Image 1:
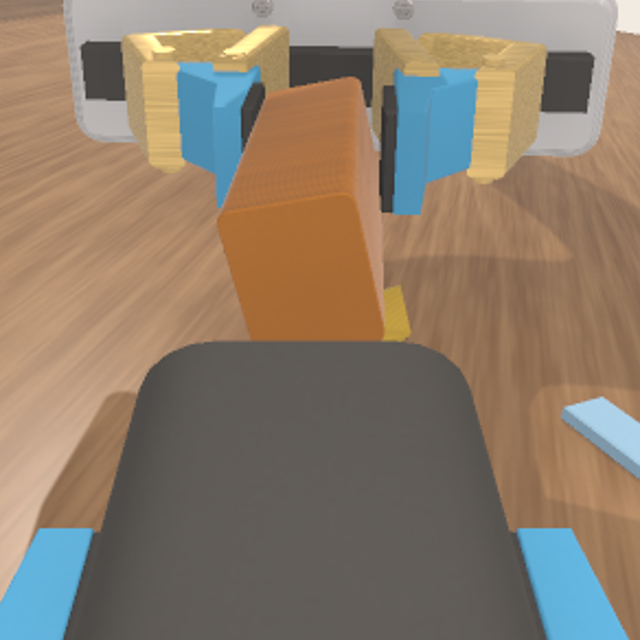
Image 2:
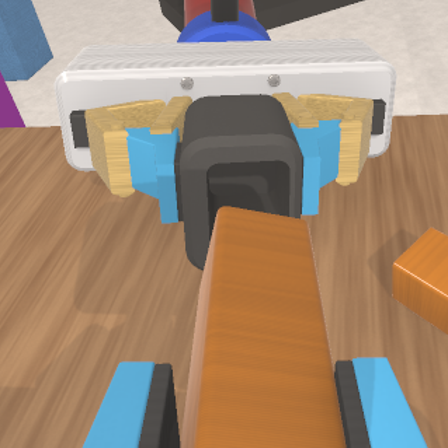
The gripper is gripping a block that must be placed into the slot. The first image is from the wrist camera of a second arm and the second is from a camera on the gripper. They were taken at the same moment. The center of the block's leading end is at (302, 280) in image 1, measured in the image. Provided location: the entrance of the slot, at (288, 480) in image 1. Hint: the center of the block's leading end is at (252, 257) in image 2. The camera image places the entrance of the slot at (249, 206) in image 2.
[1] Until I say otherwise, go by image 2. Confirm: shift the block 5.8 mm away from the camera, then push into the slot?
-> Not yet. Swing the block's tail end 4.7 deg right, pivoting on its tip. Roll it 12.8 deg counterclockwise, as seen from its tail end. Then make that move, and slide it straight in.
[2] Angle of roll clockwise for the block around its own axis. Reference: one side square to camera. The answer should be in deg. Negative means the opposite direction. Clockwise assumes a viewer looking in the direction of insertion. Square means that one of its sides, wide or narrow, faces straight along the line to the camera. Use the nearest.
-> 12.7
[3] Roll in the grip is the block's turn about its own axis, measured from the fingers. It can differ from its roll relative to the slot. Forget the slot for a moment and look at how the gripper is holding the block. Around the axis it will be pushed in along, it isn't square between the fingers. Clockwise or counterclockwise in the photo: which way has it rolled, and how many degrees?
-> clockwise, 12.8 degrees
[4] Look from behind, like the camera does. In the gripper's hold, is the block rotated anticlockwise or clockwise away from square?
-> It's rotated clockwise by 12.8 degrees.
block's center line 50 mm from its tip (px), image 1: (322, 146)
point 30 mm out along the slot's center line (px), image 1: (292, 312)
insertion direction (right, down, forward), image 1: [0.00, 0.41, -0.91]
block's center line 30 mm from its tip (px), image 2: (253, 380)
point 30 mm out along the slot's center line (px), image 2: (259, 278)
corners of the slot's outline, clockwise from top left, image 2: (205, 163), (290, 159), (288, 244), (210, 249)
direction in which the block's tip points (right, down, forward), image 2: [-0.02, -0.42, 0.91]
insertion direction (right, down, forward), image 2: [-0.10, -0.38, 0.92]
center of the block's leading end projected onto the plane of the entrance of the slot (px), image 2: (243, 188)
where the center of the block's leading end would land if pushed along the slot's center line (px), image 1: (301, 441)
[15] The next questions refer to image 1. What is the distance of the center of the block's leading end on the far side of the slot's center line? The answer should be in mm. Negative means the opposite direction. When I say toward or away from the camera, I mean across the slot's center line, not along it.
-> -5.7
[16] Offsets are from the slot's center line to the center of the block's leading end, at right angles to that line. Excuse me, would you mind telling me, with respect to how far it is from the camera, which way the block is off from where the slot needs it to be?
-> Too near the camera
